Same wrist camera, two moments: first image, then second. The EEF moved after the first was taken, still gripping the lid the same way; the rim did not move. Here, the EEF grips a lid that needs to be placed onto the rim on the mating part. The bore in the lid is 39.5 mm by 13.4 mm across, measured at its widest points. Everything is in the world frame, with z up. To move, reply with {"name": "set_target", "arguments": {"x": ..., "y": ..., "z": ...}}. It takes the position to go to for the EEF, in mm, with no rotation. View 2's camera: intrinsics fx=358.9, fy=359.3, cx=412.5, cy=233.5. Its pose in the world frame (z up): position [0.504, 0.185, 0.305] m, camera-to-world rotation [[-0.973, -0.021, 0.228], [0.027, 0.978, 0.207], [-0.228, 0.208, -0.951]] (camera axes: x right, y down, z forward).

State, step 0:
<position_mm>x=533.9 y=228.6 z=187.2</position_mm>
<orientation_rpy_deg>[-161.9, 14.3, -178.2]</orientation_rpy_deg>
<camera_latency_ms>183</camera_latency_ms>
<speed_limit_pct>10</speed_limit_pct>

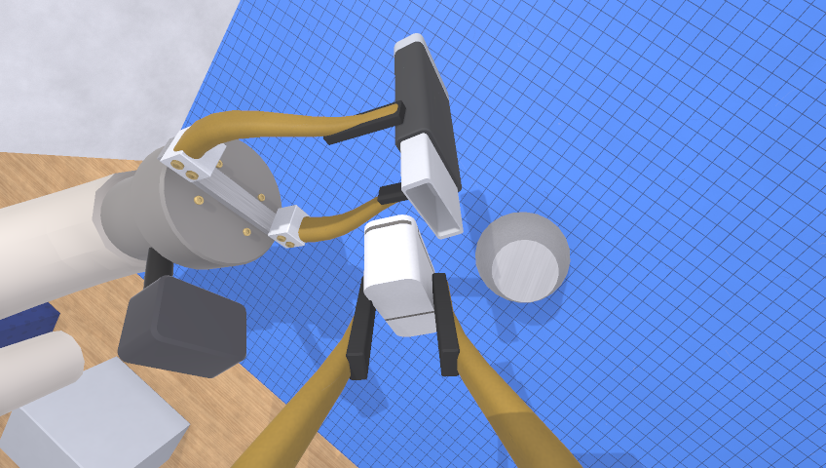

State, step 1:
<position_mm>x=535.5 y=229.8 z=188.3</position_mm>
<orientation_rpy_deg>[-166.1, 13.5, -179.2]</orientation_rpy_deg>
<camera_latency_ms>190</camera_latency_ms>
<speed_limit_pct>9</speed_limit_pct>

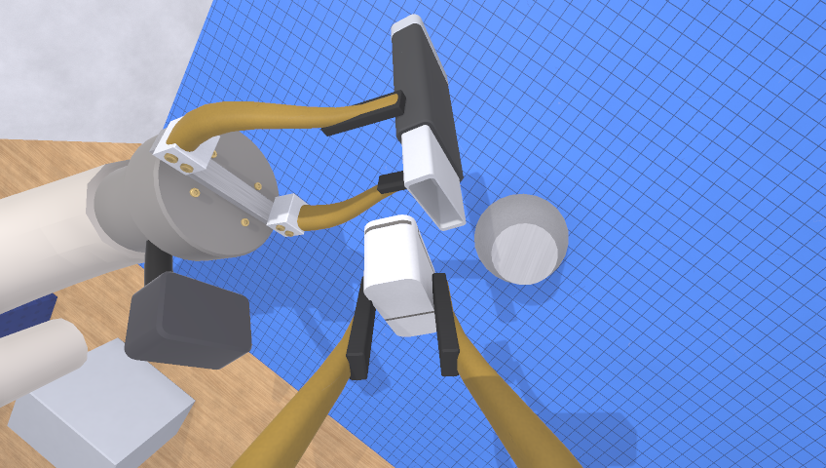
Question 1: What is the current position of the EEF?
x=535.5 y=229.8 z=188.3
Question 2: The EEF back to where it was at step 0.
{"name": "set_target", "arguments": {"x": 533.9, "y": 228.6, "z": 187.2}}
